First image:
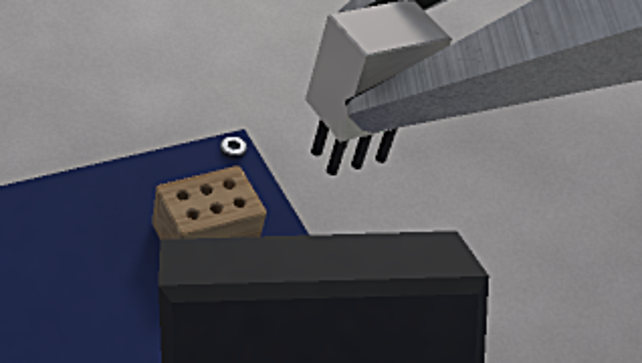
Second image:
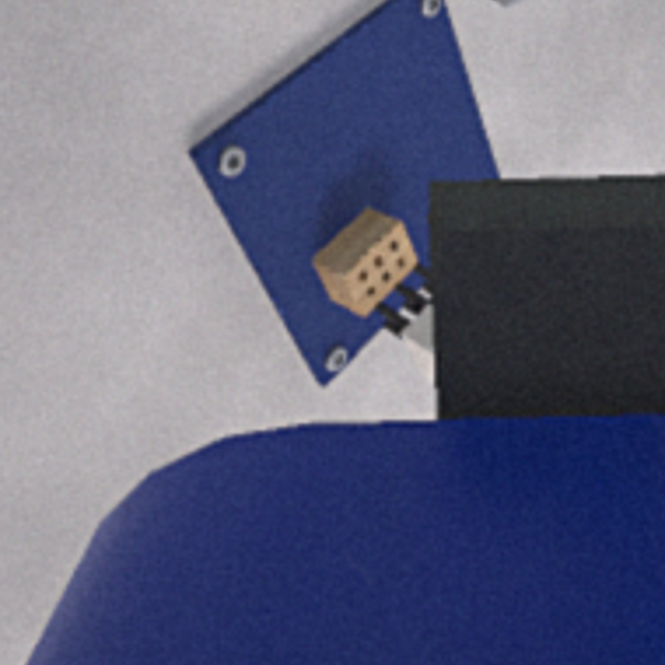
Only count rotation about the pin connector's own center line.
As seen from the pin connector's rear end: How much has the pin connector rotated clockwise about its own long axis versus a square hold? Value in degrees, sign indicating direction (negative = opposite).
-25.1
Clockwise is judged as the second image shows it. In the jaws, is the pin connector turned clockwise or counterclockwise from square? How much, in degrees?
counterclockwise, 25.1 deg
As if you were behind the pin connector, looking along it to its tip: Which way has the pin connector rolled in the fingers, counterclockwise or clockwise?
counterclockwise
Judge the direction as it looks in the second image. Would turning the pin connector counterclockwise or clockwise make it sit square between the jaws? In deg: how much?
clockwise, 25.1 deg
